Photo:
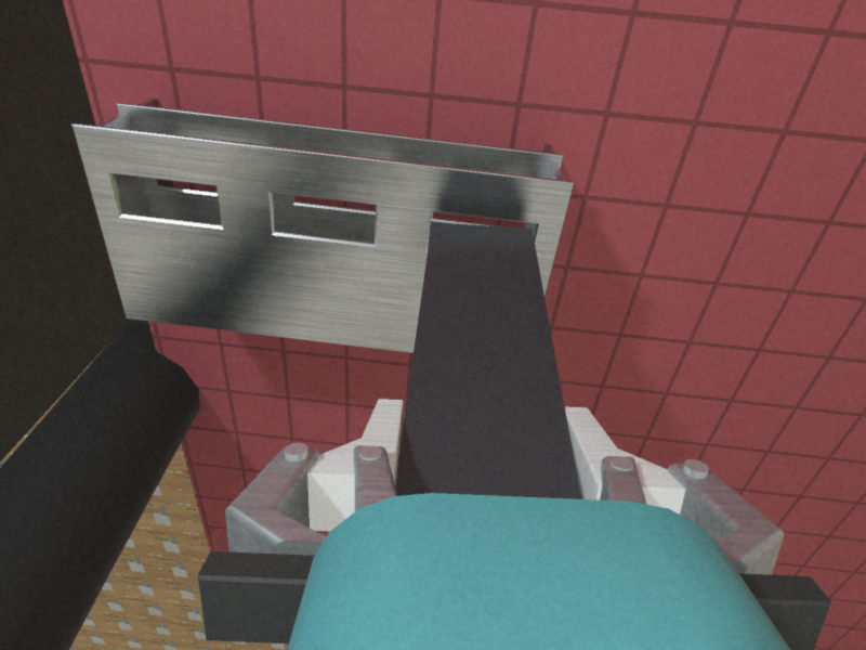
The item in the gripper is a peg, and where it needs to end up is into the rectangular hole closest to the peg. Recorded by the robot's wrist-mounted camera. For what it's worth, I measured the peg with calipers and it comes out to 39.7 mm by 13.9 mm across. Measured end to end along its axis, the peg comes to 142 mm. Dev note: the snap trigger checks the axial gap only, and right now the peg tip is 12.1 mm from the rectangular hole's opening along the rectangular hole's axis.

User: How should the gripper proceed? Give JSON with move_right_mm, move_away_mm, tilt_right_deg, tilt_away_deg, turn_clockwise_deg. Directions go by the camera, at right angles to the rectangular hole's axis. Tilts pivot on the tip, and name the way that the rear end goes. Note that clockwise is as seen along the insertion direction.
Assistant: {"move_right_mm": 0.2, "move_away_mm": 4.9, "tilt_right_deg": 0, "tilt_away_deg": -1, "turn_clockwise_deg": 3}
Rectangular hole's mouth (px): (480, 238)
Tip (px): (480, 241)
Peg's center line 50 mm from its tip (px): (481, 313)
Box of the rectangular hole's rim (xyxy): [427, 212, 536, 263]
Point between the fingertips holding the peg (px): (481, 427)
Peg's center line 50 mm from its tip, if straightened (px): (480, 310)
